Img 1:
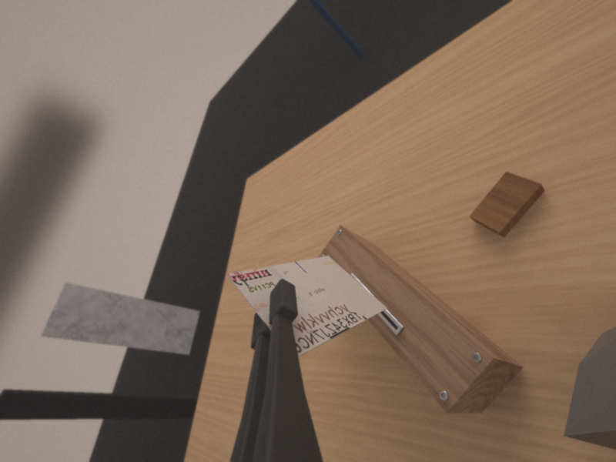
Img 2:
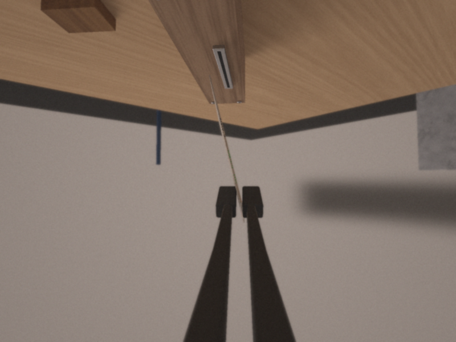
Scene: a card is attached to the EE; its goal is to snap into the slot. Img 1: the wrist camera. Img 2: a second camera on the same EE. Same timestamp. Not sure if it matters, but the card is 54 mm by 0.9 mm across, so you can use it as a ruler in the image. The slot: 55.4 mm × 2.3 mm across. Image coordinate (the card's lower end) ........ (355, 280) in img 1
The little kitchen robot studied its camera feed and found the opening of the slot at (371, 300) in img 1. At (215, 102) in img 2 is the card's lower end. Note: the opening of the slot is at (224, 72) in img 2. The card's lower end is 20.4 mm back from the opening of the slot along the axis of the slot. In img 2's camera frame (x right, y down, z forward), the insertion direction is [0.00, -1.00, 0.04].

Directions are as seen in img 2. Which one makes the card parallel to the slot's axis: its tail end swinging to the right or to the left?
left
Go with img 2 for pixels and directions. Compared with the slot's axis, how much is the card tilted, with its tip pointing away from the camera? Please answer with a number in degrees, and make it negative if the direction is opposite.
+23
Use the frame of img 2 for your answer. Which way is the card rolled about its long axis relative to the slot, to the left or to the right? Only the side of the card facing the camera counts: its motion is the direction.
right
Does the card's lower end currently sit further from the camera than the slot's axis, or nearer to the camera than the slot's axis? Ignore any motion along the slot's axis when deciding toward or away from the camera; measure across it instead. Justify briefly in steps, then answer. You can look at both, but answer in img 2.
Img 2: tip at (215, 102), slot at (224, 72)
Img 1: tip at (355, 280), slot at (371, 300)
Let g be the gap along the axis, d the offset away from img 2's camera, and s the offset to the right in img 2
s ≈ -6.7 mm
In img 2 it looks 21.0 mm out along the axis: 0.9 g + 0.43 d + 0.01 s = 21.0
In img 1 it looks -8.9 mm across the axis (down is positive): -0.52 d + 0.85 s = -8.9
Solving: g = 20.5 mm, d = 6.2 mm
So: further
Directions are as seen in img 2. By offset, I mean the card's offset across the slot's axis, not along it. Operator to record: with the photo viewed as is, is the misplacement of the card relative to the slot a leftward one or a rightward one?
Leftward
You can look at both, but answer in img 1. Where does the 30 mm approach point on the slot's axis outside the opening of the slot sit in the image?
(343, 290)
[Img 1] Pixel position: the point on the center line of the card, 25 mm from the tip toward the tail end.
(334, 287)
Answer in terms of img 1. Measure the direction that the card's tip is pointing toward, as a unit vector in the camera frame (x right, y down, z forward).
[0.64, -0.03, 0.77]
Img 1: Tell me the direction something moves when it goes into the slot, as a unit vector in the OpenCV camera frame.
[0.72, 0.37, 0.59]
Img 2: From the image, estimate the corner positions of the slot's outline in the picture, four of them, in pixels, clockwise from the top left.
(217, 51), (220, 51), (230, 87), (227, 87)
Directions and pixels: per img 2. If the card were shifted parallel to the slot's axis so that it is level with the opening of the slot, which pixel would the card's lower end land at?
(215, 76)
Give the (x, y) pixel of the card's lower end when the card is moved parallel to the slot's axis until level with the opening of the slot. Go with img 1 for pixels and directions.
(373, 287)
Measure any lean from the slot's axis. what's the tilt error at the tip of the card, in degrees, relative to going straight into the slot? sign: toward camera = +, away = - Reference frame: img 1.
-15°
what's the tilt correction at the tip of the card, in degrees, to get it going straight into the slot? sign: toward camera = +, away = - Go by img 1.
+15°
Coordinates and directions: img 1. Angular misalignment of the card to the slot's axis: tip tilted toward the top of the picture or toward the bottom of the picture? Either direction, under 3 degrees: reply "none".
up
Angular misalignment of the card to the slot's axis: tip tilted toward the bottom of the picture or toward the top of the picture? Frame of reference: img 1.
up
